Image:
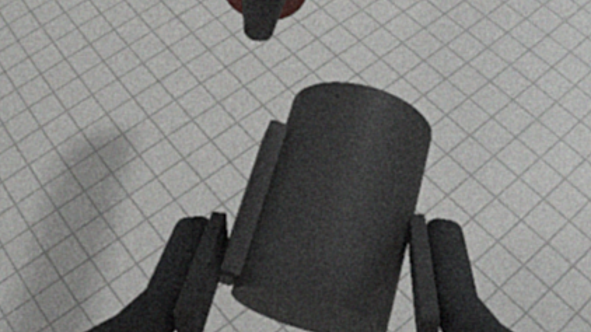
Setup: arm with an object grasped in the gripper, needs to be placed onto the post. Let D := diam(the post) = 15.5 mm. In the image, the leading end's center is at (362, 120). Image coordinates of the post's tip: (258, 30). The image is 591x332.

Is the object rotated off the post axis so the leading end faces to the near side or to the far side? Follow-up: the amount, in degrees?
near side, 12°
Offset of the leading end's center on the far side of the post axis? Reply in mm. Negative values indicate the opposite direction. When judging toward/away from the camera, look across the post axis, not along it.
3
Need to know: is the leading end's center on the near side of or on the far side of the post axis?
far side
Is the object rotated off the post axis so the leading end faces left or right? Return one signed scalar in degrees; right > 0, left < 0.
12
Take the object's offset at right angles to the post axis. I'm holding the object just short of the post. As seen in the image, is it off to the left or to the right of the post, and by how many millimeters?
To the right, 16 mm
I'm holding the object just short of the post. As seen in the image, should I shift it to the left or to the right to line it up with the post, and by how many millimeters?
To the left, 16 mm
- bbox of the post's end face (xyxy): [243, 19, 273, 41]
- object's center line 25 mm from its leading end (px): (316, 284)
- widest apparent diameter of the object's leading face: 143 px
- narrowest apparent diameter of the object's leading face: 66 px
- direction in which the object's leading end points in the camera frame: [0.24, -0.82, 0.52]
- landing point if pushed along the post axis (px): (362, 50)
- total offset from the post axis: 16 mm
